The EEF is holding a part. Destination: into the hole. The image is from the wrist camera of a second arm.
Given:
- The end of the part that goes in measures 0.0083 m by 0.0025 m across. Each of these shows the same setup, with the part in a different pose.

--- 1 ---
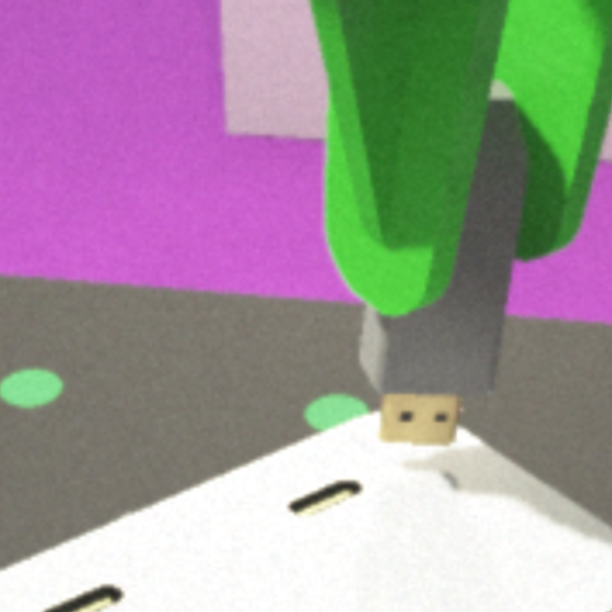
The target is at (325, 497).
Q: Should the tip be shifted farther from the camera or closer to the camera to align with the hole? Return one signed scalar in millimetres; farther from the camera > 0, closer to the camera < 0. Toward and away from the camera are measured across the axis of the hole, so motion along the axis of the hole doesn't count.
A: -7.9
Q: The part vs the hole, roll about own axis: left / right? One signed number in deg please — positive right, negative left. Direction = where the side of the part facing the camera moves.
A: -28
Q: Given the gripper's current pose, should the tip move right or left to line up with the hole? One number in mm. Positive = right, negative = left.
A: -8.7
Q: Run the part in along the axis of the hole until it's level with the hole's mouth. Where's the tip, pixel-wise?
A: (414, 459)
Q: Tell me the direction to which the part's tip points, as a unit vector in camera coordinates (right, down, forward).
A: [-0.13, 0.90, 0.42]

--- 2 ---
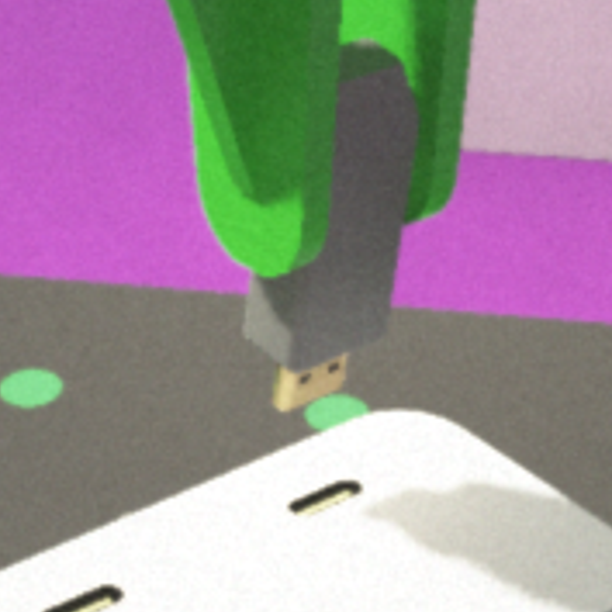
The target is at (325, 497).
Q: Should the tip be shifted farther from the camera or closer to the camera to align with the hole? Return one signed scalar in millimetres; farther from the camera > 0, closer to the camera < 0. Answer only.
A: -1.7
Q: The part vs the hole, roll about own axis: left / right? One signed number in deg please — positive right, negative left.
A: 0
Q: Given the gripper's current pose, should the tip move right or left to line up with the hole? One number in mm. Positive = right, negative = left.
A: 2.4
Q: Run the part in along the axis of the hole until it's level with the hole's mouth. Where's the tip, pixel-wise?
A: (302, 486)
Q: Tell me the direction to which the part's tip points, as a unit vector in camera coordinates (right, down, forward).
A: [-0.13, 0.79, 0.60]

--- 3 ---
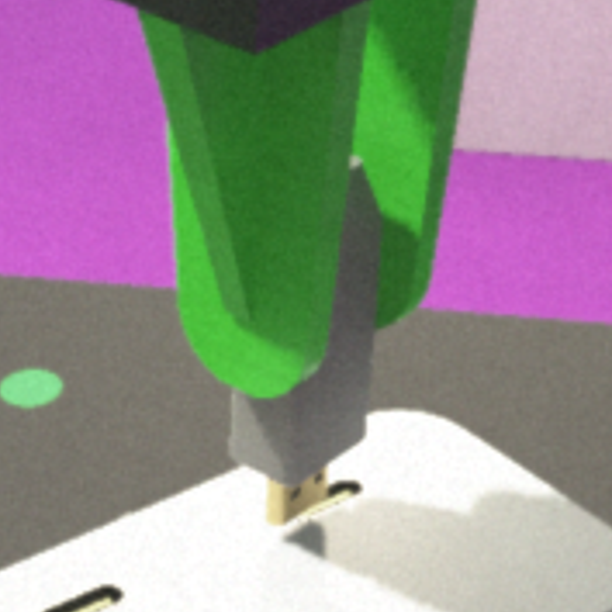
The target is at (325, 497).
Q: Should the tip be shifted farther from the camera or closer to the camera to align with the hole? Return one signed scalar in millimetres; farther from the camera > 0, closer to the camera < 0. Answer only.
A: 4.4
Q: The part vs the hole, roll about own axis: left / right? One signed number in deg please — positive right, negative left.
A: 11
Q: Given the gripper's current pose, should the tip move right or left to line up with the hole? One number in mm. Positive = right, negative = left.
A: 2.9
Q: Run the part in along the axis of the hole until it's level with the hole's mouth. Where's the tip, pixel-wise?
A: (295, 521)
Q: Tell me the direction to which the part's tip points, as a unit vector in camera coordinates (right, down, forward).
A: [-0.06, 0.84, 0.54]

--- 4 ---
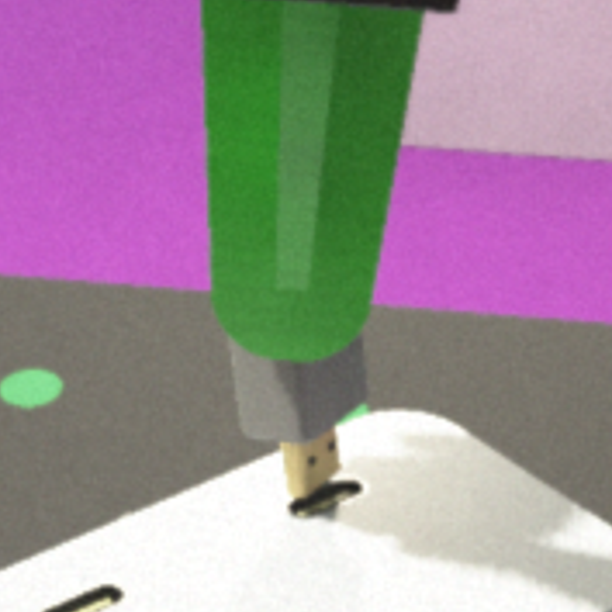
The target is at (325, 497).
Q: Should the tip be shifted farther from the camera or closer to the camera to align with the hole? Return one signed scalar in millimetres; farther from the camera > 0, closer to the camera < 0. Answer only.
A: -1.0
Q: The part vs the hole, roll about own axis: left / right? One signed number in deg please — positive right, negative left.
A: 19
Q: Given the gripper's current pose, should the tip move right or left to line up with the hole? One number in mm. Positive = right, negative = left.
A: 1.1
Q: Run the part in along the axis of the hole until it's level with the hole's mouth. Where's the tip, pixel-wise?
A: (314, 491)
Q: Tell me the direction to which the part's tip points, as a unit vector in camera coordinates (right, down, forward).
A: [0.11, 0.92, 0.38]

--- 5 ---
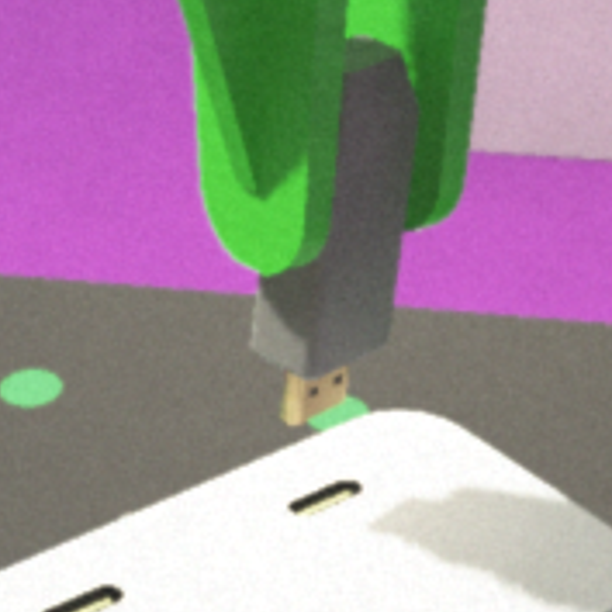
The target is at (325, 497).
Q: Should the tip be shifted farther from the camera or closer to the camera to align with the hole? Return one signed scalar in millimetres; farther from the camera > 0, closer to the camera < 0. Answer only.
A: 0.5
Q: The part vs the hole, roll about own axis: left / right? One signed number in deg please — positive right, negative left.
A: 9
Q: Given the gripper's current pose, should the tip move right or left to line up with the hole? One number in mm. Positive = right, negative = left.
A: 1.7
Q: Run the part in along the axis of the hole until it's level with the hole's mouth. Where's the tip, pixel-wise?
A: (308, 499)
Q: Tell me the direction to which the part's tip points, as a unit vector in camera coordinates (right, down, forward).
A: [-0.11, 0.86, 0.50]

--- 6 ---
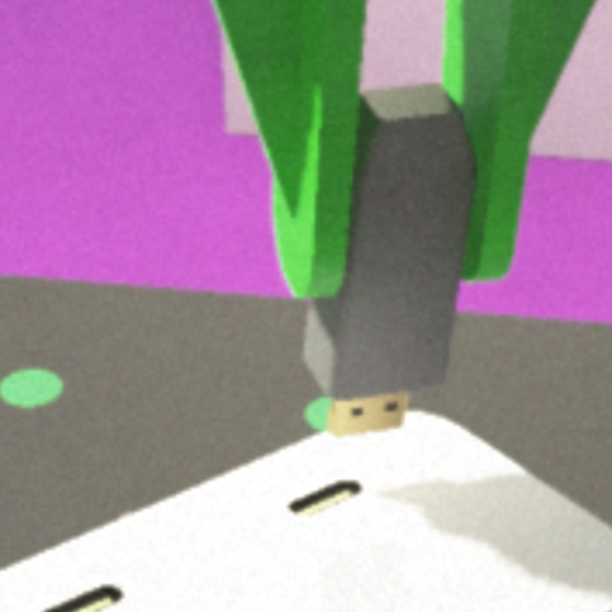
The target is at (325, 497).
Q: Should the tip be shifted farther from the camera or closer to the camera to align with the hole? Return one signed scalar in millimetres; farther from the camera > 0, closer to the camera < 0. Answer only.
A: -3.5
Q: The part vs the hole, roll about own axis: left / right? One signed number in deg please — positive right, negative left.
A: -19
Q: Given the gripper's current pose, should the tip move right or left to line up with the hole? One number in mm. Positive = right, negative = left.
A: -3.6
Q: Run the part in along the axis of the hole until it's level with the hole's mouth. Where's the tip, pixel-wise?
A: (362, 480)
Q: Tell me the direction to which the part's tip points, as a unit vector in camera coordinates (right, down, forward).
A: [-0.11, 0.80, 0.59]

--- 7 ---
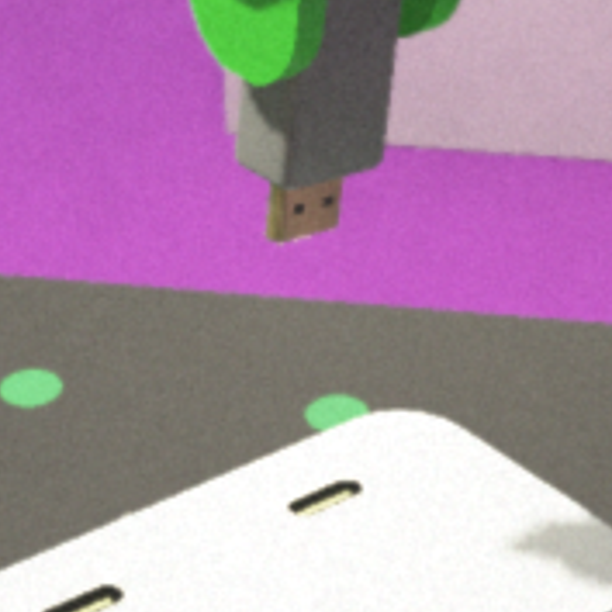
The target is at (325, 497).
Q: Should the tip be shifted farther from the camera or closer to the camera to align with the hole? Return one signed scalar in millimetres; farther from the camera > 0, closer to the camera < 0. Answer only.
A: -0.6
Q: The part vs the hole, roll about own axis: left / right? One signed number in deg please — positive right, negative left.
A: 0
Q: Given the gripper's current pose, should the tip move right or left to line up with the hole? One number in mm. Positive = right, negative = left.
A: 3.7
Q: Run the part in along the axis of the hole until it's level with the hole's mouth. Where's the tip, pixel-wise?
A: (289, 492)
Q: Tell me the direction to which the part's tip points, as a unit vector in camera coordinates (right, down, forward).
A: [-0.11, 0.87, 0.47]

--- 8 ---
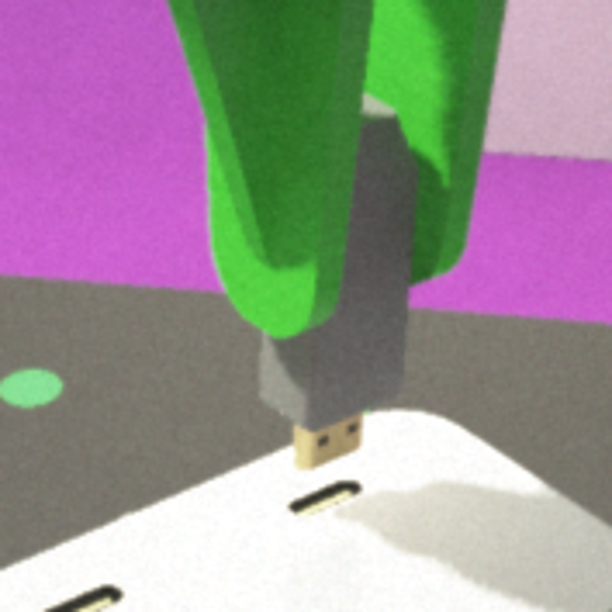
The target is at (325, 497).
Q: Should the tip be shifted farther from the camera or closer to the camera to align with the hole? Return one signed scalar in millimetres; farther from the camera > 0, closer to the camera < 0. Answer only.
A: 0.0
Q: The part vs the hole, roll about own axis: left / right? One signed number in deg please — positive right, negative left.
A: 0
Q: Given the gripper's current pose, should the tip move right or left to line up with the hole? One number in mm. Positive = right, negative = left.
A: 0.0
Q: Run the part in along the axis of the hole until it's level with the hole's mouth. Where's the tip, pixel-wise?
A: (325, 497)
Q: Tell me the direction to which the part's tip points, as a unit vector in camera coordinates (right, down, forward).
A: [-0.06, 0.84, 0.54]
